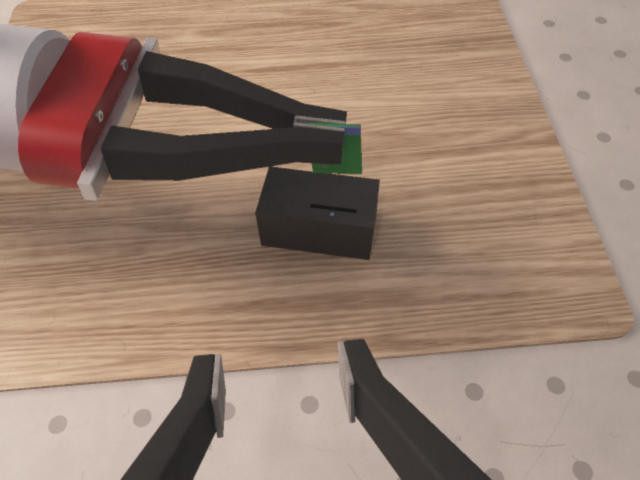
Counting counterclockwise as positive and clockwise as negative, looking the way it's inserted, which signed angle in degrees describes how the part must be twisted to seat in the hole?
-3.0°
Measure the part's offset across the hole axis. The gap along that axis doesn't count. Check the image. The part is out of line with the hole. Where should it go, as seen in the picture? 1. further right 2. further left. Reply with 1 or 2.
2
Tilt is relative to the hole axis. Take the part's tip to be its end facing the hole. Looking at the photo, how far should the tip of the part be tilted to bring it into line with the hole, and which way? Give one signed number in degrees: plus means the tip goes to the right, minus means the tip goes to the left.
-3.6°
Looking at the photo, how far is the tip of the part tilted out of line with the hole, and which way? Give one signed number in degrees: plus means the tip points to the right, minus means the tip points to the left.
3.6°
